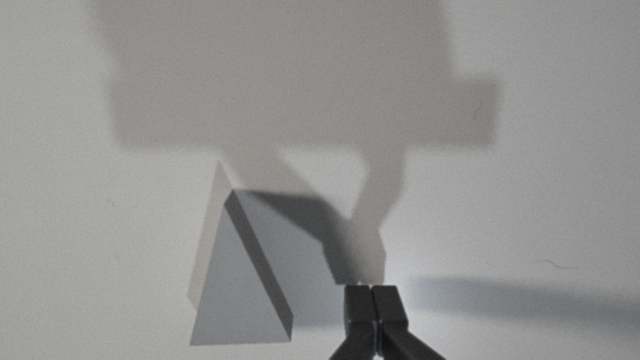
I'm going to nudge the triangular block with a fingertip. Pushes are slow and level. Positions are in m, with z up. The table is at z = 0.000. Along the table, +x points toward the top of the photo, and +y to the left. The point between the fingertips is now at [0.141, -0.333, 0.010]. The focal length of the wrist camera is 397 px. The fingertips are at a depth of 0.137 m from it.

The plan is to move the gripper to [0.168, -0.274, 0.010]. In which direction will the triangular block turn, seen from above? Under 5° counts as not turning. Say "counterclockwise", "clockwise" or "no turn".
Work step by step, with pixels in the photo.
The push goes from [369, 301] to [191, 231].
In the photo, it goes mostly left.
The center of mass is at [239, 288]. Projected to the push's height, it's at [237, 293].
The push's line passes above the center of mass.
Pushing left, above the center of mass, turns it counterclockwise.
Answer: counterclockwise

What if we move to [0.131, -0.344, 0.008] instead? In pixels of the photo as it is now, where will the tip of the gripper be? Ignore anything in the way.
[398, 322]
